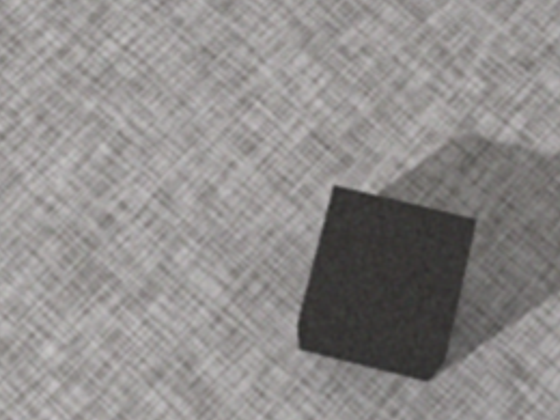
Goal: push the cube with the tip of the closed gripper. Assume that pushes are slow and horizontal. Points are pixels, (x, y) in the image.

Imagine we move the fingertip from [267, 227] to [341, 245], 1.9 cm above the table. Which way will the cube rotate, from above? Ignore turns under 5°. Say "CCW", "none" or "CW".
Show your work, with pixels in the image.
In the image, it goes mostly right.
The center of mass is at [383, 288].
The push's line passes above the center of mass.
Pushing right, above the center of mass, turns it clockwise.
Answer: CW
